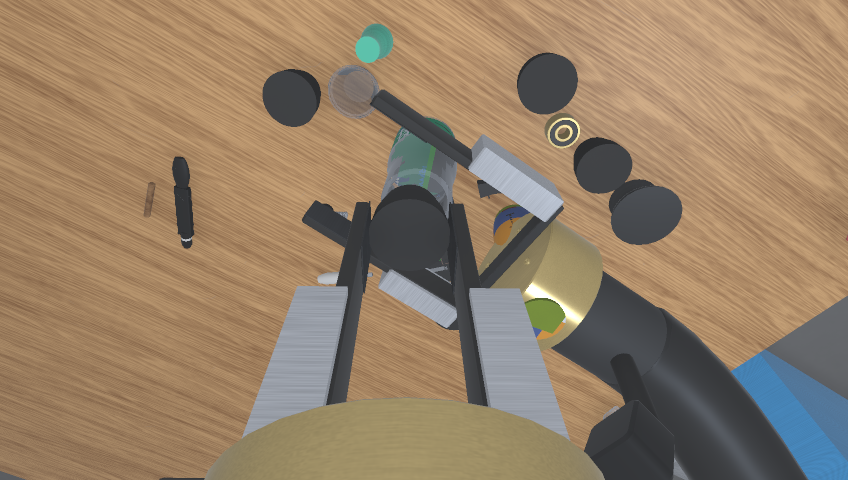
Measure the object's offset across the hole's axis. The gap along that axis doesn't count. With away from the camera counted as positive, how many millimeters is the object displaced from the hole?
-9.2 mm
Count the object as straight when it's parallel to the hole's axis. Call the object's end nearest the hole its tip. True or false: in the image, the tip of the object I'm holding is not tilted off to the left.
False
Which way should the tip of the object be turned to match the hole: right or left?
Right
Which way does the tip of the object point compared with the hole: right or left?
Left
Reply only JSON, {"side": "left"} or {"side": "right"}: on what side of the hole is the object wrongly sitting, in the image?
{"side": "left"}
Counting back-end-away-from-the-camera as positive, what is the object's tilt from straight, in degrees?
-3 degrees
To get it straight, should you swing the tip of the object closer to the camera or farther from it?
closer
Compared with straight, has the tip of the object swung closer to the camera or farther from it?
farther
